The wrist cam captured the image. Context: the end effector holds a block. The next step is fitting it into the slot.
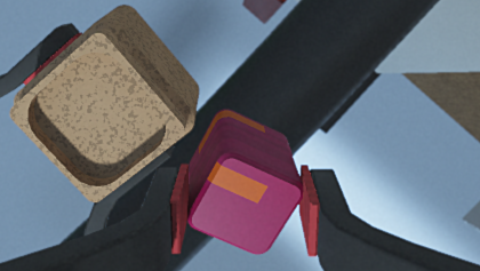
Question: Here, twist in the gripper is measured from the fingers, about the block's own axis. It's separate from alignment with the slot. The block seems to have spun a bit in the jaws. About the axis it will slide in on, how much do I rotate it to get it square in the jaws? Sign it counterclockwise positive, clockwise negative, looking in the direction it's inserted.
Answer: 28°
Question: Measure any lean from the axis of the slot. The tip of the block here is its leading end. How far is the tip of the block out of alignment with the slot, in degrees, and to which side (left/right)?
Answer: 3 degrees, left
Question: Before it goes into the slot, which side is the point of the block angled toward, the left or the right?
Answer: It's angled toward the left.
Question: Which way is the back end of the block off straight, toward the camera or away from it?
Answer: Away from the camera, by 3°.
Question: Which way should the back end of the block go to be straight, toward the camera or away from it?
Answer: Toward the camera, by 3°.
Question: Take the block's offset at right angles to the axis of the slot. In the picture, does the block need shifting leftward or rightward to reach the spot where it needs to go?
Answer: It needs shifting leftward.
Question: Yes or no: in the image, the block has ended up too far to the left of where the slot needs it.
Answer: No
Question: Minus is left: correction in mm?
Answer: -26.3 mm
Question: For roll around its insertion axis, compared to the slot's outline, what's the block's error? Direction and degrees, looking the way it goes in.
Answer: Counterclockwise 24°
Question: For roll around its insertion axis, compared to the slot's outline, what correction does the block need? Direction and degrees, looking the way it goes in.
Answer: Clockwise 24°
